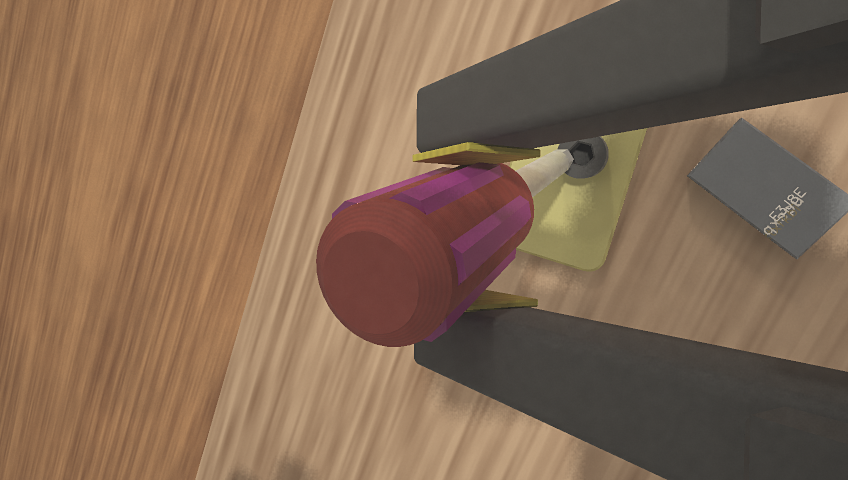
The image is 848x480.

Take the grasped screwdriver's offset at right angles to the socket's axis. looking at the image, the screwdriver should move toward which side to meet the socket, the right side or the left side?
the right side
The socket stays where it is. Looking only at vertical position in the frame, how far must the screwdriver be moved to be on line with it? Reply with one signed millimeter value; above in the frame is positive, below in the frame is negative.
+2 mm
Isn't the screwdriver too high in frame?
No
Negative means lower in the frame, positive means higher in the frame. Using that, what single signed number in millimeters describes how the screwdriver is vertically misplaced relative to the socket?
-2 mm
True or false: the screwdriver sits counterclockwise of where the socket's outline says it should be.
True.
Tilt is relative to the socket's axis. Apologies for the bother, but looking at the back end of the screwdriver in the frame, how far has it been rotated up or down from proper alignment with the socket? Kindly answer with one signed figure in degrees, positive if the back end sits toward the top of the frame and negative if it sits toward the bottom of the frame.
-7°
